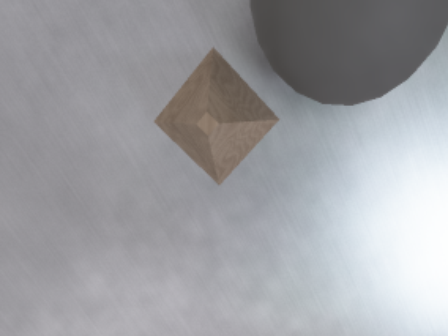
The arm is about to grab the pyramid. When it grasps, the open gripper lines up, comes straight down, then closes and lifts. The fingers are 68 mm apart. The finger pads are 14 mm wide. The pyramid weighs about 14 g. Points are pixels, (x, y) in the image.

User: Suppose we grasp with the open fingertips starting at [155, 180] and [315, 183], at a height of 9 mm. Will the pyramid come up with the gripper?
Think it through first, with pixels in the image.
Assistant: Way in: clear.
The fingers overlap it by 9 mm from their tips.
They meet a corner or a slope.
That's too steep for friction to hold.
Answer: No.
